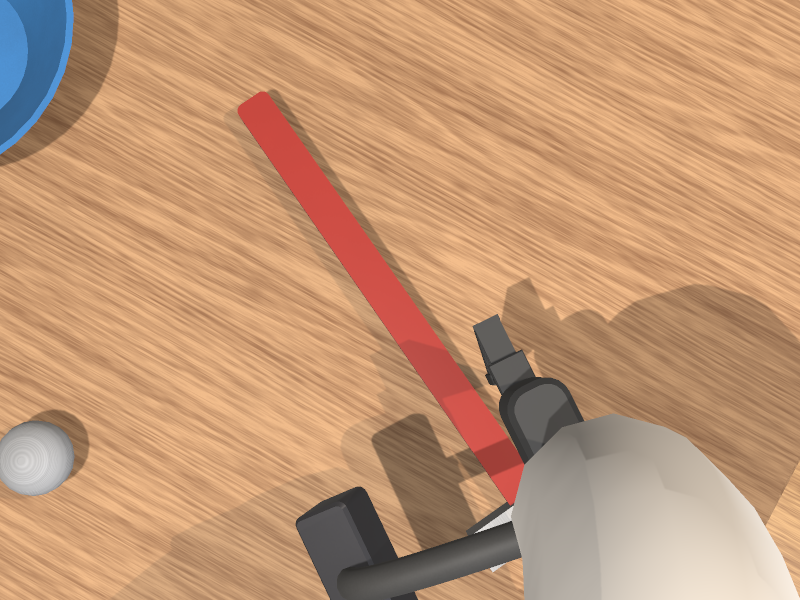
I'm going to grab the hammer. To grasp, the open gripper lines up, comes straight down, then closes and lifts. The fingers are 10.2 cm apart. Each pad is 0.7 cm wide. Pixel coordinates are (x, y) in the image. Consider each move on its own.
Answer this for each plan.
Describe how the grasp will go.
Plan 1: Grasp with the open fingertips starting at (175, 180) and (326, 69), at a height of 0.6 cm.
It swings in the fingers, since they grip too far from its center of mass.
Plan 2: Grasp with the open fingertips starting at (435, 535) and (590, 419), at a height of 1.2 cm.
It's held firmly, and lifts cleanly.
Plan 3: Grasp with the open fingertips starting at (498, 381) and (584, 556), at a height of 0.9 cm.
It's held firmly, and lifts cleanly.
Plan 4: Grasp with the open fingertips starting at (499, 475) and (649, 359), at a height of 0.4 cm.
A finger hits the hammer on the way in.
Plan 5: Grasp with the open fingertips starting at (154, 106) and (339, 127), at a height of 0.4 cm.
It slips out as the fingers close.
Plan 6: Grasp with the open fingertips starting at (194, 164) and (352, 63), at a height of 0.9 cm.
It swings in the fingers, since they grip too far from its center of mass.
